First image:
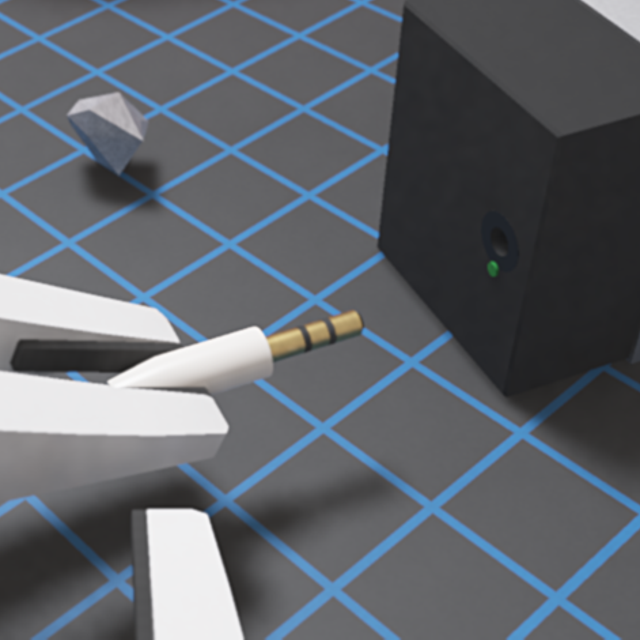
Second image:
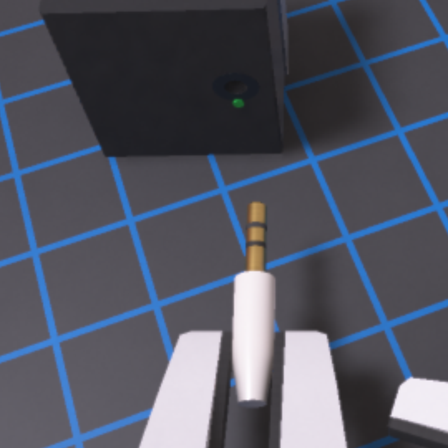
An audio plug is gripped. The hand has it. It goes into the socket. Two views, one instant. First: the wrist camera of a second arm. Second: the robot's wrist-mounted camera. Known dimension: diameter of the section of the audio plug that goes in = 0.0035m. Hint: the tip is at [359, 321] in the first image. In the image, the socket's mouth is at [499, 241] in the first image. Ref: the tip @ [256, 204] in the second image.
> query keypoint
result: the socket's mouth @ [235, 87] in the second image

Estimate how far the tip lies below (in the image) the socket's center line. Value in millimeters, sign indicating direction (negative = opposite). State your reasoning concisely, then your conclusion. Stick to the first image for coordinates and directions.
Tip at [359, 321], socket at [499, 241]
Gap along the axis ≈ 23.4 mm
Pushed straight in, it lands at [515, 274]
Its miss has a component of 36.1 px toward the bottom of the picture
Scale that way ≈ 7.46 px/mm
Offset = 36.1 / 7.46 = 4.8 mm
So: +4.8
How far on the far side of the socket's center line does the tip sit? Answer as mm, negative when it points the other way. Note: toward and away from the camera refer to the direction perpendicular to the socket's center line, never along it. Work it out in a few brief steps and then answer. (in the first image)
The first image: tip at [359, 321], socket at [499, 241]
The second image: tip at [256, 204], socket at [235, 87]
Let g be the gap along the axis, d the offset away from the first image's camera, and s the offset downward in the first image
s ≈ 4.8 mm
In the first image it looks 19.6 mm out along the axis: 0.87 g + 0.5 d - 0.01 s = 19.6
In the second image it looks 4.6 mm across the axis (right is positive): -0.58 d + 0.81 s = 4.6
Solving: g = 23.3 mm, d = -1.2 mm
So: -1.2
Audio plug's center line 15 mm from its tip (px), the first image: [254, 354]
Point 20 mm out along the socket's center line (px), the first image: [367, 280]
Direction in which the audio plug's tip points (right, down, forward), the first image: [0.94, -0.27, 0.21]
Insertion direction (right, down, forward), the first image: [0.94, -0.26, 0.21]
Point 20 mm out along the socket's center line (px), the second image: [231, 181]
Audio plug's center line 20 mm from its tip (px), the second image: [254, 313]
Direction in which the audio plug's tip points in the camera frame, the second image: [-0.01, -0.86, 0.51]
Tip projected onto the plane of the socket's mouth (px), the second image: [260, 94]
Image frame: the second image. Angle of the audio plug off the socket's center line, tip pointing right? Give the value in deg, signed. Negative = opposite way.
-1
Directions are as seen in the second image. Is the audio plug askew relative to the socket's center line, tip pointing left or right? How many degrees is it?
Left, 1 degree
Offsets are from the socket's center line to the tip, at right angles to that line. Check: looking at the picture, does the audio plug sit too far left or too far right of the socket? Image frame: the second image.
Too far right
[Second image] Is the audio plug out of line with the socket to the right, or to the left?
right
